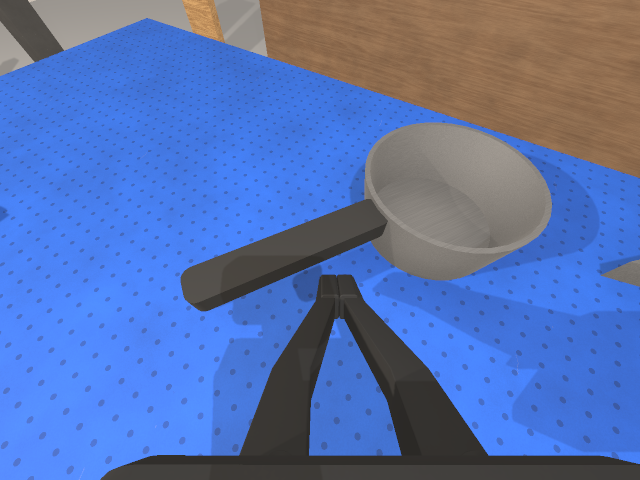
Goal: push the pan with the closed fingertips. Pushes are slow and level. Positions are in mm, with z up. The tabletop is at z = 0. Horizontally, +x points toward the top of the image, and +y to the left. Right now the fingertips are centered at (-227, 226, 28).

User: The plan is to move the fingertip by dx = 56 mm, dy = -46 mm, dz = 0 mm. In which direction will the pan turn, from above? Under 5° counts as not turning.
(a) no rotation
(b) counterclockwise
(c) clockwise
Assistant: c

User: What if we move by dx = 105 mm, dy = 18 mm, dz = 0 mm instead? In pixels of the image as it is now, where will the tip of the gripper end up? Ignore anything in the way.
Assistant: (310, 165)
